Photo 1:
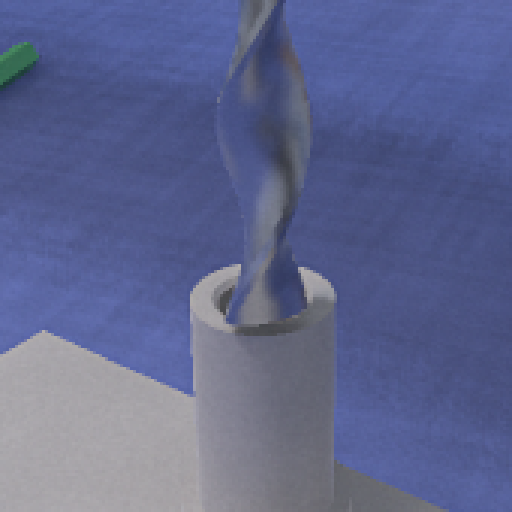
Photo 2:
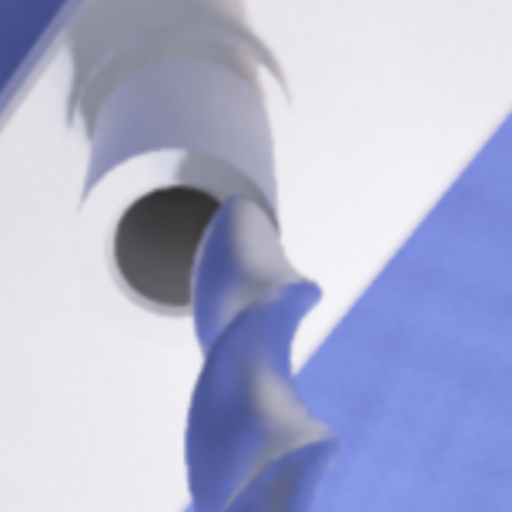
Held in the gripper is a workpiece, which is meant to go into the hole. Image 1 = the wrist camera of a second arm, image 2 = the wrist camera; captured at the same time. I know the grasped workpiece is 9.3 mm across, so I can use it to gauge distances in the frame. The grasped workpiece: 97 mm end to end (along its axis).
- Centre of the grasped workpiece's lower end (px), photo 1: (266, 312)
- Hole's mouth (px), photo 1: (262, 297)
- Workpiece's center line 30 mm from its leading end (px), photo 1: (261, 31)
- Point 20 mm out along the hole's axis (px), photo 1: (259, 123)
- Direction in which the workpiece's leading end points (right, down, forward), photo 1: [0.01, 0.91, 0.41]
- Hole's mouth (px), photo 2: (177, 249)
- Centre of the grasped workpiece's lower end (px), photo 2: (254, 250)
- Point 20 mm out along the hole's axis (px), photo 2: (170, 359)
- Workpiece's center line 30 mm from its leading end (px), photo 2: (262, 432)
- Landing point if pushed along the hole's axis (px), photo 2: (254, 242)
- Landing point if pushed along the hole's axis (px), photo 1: (266, 325)

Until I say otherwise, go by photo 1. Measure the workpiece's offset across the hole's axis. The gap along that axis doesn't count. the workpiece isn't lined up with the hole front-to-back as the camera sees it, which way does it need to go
back, away from the camera

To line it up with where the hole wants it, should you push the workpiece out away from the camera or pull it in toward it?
Push out

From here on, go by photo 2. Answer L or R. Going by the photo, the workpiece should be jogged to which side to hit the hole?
L

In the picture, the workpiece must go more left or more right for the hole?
More left
